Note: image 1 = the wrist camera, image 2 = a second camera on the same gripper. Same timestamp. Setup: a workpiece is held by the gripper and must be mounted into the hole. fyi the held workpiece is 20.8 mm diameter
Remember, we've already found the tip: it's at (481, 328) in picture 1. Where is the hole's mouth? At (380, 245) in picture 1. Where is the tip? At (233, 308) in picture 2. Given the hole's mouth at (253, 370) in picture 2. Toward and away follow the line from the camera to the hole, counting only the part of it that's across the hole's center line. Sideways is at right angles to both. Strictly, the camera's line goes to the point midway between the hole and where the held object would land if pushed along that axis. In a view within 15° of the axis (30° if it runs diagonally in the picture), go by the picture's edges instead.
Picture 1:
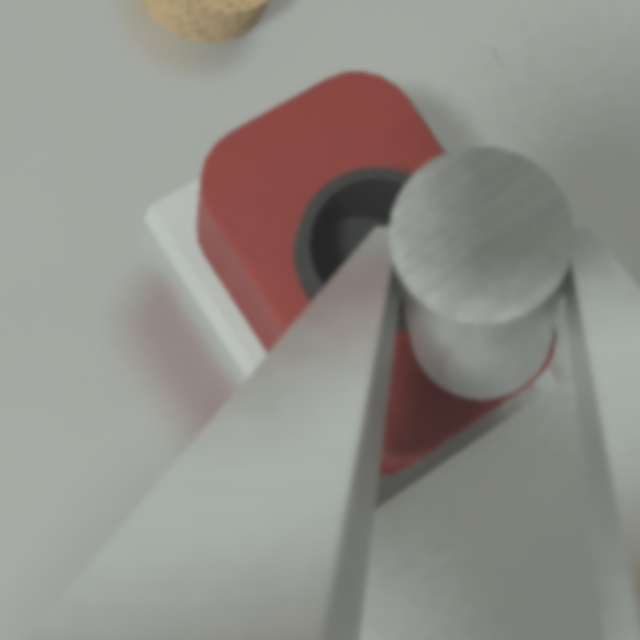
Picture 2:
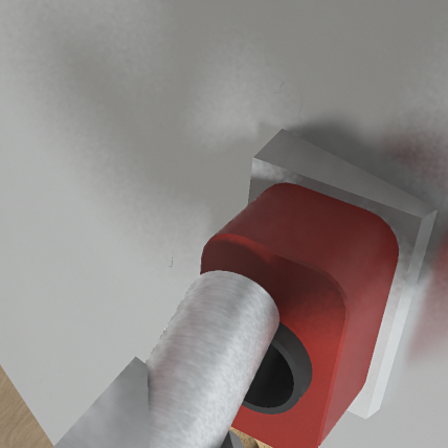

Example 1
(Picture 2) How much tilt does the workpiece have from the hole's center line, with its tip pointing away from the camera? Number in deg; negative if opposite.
-2
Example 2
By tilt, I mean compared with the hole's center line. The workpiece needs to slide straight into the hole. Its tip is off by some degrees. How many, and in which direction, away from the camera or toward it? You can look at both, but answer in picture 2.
2 degrees, toward the camera.
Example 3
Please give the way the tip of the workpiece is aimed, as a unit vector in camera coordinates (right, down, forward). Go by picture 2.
[0.39, -0.73, 0.56]
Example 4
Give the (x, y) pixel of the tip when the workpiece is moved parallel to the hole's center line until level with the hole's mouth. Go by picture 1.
(475, 334)
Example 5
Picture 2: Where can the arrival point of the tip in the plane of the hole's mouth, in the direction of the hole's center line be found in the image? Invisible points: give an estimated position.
(243, 298)
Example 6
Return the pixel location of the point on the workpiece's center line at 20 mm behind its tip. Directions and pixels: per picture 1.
(481, 294)
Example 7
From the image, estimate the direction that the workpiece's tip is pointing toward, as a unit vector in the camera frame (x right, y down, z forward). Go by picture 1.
[0.00, 0.28, 0.96]
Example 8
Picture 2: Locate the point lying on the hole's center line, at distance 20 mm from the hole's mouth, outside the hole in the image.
(207, 422)
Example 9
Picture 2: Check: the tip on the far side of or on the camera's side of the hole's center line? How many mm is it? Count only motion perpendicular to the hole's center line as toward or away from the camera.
14.7 mm to the camera's side
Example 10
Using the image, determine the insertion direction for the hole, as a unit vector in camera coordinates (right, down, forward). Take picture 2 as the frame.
[0.55, -0.58, 0.60]
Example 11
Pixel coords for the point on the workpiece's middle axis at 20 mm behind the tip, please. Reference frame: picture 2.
(197, 375)
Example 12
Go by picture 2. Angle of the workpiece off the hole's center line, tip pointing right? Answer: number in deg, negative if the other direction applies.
-13
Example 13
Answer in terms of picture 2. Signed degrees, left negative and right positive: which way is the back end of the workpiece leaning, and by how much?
+13°
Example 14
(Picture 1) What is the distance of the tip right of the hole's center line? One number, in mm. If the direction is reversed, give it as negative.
14.7
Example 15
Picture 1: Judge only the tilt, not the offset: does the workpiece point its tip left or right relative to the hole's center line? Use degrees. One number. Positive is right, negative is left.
13
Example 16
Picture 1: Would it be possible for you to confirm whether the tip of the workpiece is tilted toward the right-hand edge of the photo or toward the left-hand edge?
It is tilted toward the right-hand edge.
